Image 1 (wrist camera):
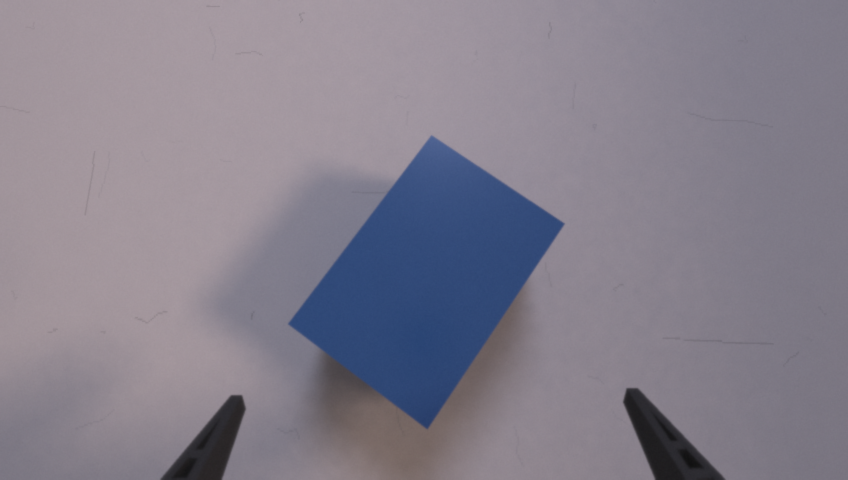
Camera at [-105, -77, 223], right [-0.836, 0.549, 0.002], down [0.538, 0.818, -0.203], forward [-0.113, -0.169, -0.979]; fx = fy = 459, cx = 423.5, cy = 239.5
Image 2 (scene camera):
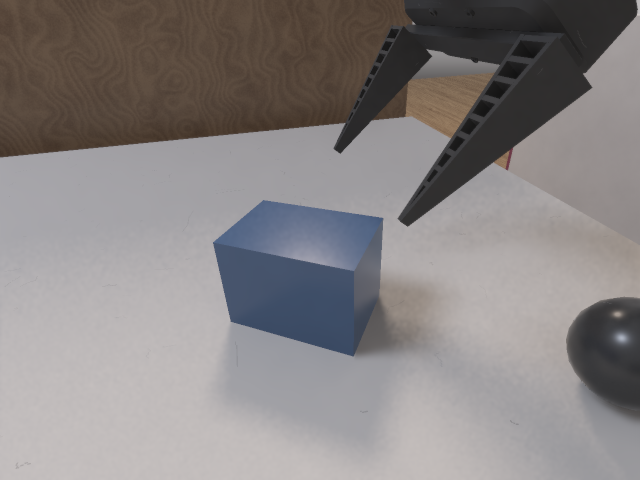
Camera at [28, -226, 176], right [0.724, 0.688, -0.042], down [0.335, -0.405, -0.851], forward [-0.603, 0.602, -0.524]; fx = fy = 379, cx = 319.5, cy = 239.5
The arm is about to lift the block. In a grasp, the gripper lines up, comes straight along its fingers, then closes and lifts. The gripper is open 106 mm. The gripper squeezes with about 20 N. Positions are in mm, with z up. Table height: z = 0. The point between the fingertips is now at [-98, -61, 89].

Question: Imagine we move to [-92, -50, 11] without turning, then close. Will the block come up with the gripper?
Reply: No
